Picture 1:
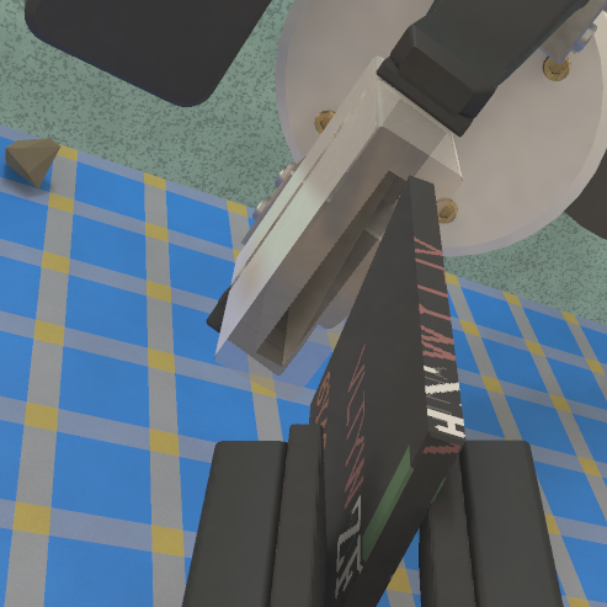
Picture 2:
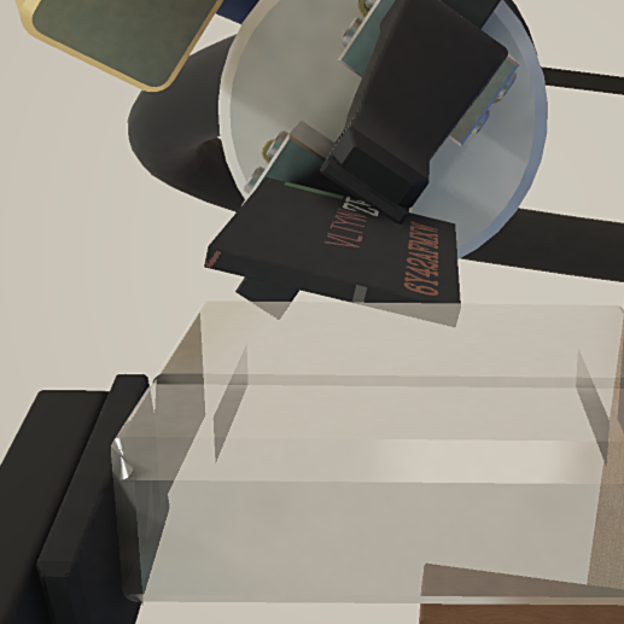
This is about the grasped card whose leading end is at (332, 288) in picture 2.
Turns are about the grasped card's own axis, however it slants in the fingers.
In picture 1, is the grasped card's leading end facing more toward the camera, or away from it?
Away
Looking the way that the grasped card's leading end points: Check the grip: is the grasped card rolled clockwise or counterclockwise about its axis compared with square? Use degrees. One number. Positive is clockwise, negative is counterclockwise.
21
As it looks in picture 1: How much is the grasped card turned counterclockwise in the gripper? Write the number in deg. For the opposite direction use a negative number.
-21
